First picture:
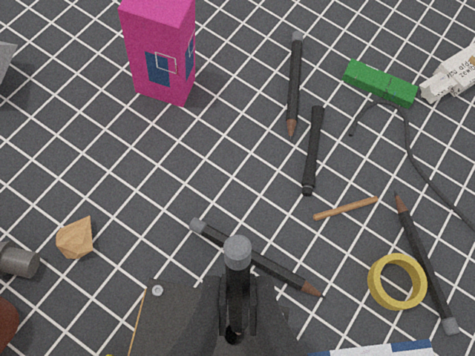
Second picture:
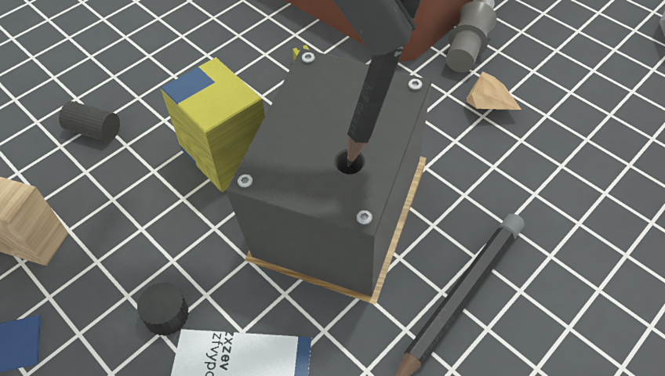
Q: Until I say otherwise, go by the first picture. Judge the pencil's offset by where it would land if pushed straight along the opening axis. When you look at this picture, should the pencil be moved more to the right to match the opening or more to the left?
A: left
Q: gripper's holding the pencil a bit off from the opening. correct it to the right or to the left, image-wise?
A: to the left
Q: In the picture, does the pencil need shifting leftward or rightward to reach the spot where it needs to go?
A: It needs shifting leftward.
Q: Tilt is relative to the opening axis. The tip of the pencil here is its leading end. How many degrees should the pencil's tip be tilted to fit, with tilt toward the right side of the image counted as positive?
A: -11°
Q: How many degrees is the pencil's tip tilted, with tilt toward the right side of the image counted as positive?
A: 11°
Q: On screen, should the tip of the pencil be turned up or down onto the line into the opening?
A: up
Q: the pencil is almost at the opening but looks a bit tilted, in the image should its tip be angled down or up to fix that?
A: its tip should be angled up.
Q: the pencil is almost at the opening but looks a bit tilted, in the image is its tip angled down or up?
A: its tip is angled down.
